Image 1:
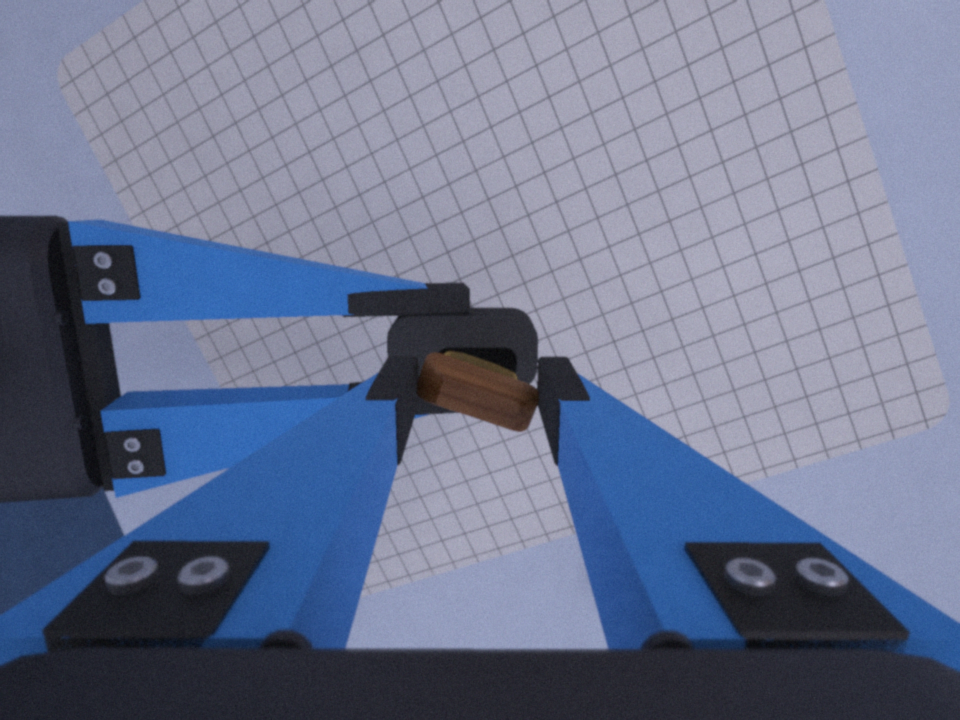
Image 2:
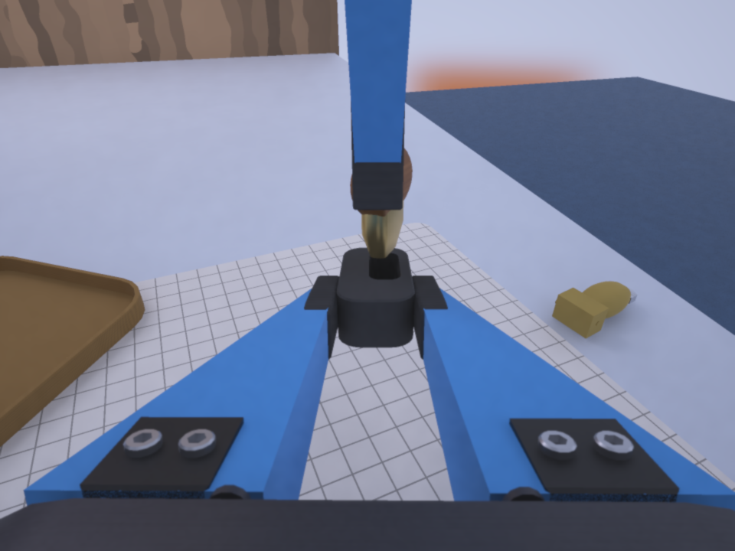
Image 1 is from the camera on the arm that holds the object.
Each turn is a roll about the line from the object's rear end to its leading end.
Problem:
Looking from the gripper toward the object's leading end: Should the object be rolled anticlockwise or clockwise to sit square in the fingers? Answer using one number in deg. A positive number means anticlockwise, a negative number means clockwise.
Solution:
19
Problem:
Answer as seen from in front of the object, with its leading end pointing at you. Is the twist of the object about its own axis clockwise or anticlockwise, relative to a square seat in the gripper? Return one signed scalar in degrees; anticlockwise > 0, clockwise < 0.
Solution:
19
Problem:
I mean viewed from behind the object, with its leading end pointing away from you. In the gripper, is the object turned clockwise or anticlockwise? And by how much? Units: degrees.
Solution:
clockwise, 19 degrees
